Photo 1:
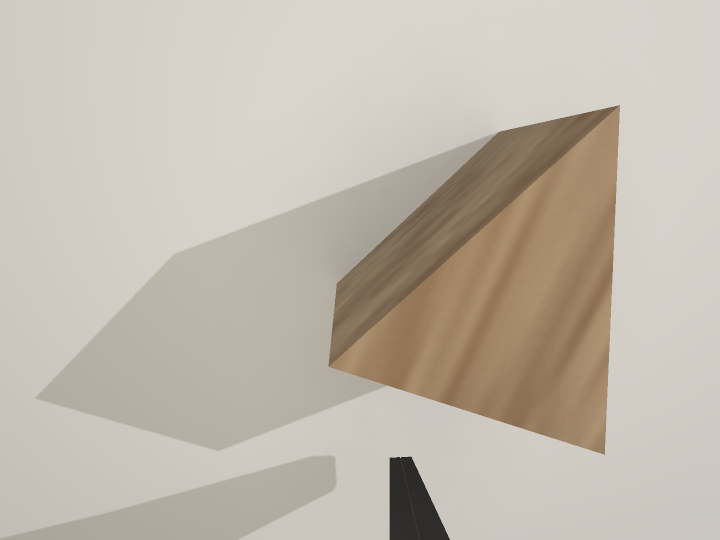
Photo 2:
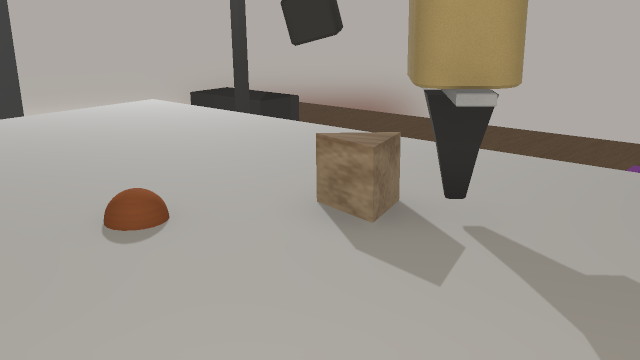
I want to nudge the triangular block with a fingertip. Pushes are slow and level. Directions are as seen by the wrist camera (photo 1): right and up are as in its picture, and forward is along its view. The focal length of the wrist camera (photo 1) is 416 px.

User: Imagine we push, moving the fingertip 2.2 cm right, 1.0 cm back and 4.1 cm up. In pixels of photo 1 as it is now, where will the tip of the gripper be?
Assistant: [502, 313]

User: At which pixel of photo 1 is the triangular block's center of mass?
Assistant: [471, 280]

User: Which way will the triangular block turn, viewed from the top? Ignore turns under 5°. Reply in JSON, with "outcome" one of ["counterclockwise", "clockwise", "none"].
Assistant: {"outcome": "counterclockwise"}

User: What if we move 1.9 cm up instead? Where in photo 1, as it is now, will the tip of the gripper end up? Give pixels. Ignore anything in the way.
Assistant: [400, 396]

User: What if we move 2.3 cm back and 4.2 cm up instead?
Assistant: [412, 313]

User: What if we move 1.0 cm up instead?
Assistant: [400, 432]
